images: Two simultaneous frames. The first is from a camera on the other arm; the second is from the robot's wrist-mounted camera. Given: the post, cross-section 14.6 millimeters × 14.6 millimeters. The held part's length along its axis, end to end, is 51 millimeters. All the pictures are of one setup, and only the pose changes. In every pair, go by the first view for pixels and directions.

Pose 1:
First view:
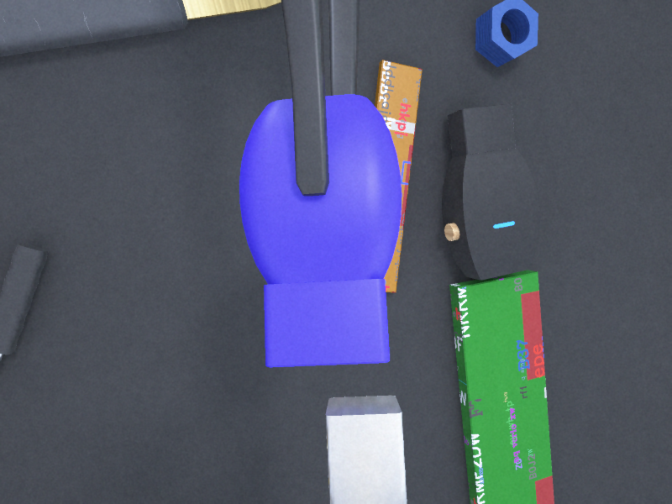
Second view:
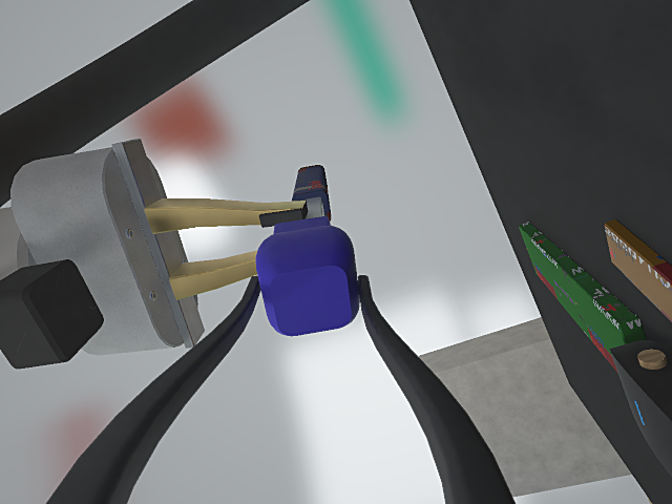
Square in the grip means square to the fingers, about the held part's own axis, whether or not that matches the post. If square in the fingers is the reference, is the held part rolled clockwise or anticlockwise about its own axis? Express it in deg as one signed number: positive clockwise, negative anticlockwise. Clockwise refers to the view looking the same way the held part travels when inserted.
-7
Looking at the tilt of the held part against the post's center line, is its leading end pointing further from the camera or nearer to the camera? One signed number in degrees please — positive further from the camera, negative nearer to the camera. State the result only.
-4
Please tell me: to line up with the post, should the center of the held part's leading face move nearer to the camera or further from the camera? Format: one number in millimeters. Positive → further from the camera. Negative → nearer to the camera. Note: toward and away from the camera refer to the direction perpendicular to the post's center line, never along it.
0.9
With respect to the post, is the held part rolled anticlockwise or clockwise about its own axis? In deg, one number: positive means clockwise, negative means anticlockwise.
2
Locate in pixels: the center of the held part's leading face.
(331, 359)
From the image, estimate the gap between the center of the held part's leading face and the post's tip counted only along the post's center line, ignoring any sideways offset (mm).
9.6 mm

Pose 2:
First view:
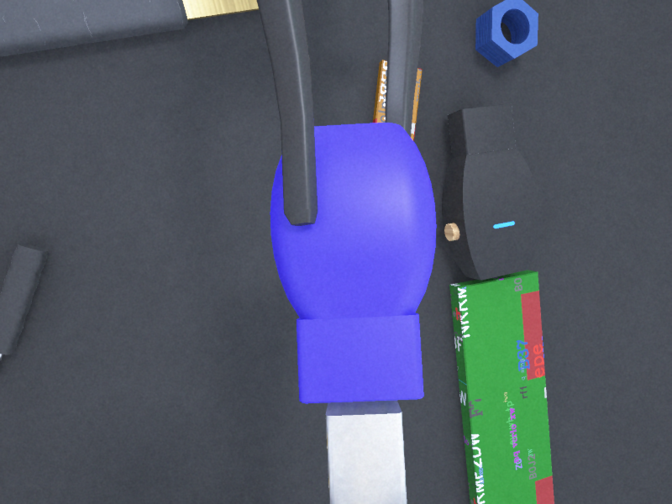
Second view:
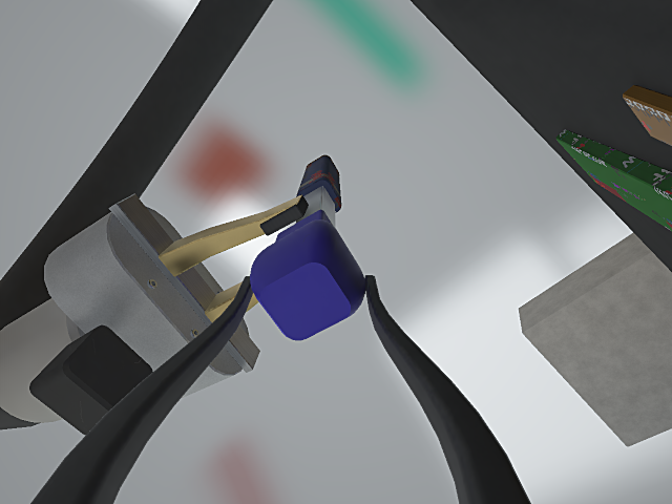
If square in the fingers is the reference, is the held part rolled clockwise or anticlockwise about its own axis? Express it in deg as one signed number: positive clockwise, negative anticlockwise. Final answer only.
-30
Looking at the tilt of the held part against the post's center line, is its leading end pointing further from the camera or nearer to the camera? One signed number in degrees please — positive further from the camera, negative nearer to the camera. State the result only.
0
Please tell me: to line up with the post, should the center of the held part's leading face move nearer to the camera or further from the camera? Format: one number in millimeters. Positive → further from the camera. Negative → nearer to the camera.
0.0
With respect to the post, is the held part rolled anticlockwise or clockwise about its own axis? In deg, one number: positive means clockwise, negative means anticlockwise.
0
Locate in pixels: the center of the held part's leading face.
(360, 387)
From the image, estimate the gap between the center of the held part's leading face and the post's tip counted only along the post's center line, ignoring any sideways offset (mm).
3.4 mm

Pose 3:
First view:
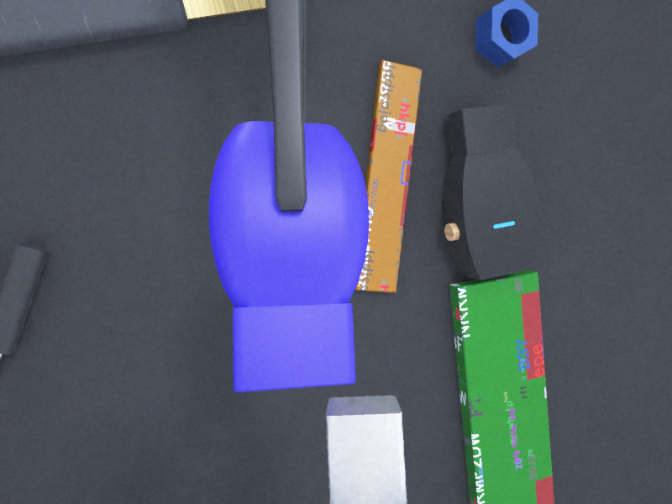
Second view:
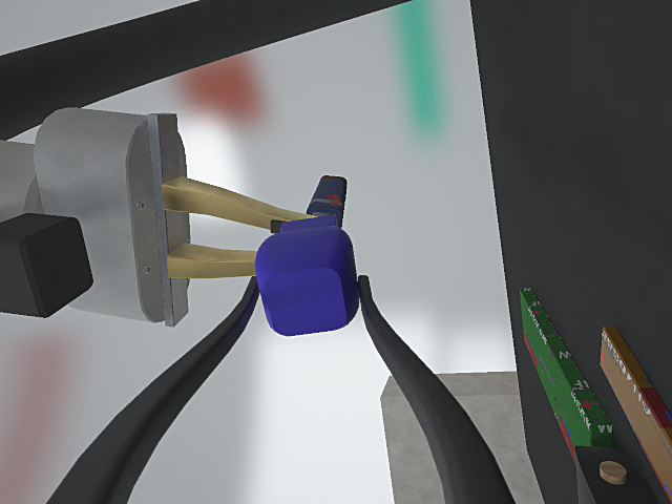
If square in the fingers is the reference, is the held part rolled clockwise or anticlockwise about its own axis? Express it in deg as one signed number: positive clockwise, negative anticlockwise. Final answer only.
-8
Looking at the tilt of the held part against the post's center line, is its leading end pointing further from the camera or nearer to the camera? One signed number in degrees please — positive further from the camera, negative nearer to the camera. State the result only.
-3
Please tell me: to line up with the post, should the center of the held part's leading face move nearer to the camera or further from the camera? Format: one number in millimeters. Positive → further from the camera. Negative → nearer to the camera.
-1.5
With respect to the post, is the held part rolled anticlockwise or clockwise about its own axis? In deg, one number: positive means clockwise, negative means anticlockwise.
-13
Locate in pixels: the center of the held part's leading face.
(291, 380)
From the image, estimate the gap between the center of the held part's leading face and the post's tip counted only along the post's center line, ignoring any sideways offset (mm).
5.4 mm
